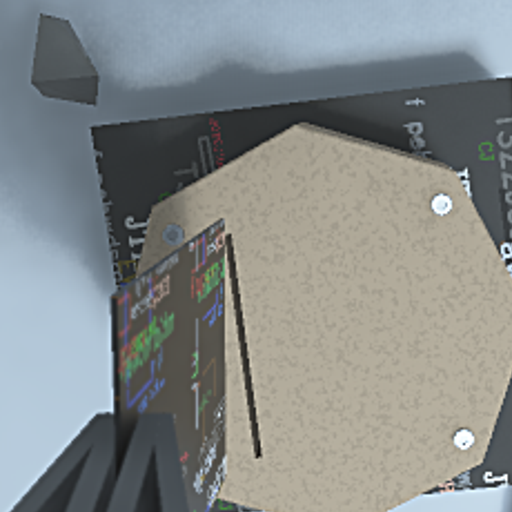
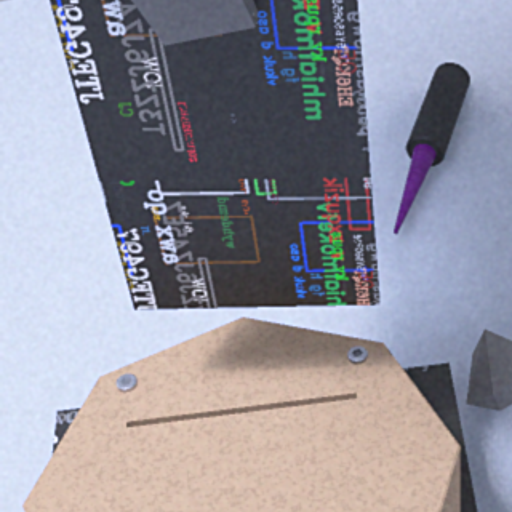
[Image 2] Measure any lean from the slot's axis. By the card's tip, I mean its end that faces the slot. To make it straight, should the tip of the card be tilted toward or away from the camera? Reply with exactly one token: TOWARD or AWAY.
AWAY
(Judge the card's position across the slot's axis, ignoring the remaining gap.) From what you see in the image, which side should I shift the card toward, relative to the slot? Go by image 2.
The left
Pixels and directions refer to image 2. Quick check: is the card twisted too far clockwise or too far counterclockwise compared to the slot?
clockwise
